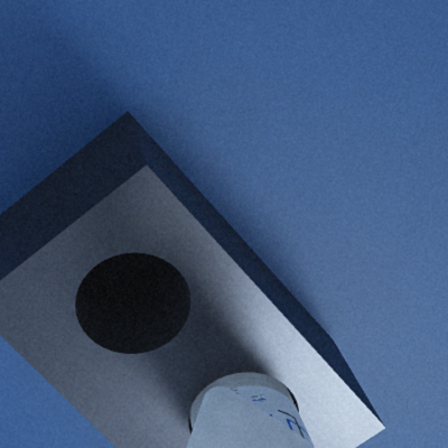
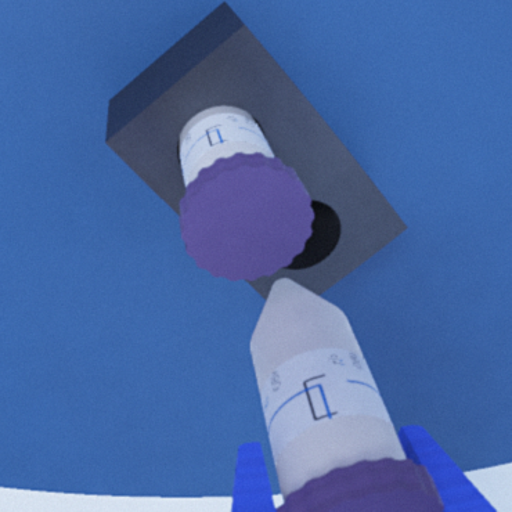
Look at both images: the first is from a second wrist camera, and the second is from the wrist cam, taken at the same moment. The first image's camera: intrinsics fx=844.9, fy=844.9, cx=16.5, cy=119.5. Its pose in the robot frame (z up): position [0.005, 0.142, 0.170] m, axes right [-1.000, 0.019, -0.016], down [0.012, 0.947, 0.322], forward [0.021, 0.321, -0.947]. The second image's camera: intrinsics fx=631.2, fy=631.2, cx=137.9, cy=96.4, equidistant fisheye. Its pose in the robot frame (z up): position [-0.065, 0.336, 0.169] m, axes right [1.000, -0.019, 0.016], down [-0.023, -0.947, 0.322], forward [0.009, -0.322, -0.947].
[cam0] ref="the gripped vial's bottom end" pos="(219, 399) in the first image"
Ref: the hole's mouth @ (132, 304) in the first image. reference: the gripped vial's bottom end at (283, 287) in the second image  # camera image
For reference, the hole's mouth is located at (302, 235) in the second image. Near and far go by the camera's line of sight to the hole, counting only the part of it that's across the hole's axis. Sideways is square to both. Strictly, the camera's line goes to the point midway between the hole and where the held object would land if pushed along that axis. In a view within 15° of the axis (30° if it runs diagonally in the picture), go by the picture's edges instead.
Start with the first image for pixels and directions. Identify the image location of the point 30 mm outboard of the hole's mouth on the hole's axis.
(151, 392)

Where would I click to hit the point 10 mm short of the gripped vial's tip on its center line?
(232, 436)

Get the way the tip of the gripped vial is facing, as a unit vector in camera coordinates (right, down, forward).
[0.00, -0.32, 0.95]

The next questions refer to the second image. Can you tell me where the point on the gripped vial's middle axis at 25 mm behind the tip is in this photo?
(304, 351)

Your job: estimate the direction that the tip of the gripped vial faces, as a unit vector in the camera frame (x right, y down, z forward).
[0.00, -0.32, 0.95]

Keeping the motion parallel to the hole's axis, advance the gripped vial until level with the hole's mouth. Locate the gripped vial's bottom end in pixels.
(262, 230)

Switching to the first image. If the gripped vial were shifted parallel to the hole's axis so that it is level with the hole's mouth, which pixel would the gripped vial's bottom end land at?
(191, 314)

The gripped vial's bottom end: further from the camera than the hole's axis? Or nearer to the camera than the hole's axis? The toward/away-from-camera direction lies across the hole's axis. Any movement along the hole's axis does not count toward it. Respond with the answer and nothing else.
further

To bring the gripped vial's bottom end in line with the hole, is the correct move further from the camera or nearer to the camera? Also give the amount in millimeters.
6 mm nearer

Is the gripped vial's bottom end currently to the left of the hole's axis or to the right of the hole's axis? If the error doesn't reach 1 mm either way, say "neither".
right

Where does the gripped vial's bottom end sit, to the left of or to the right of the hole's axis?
right
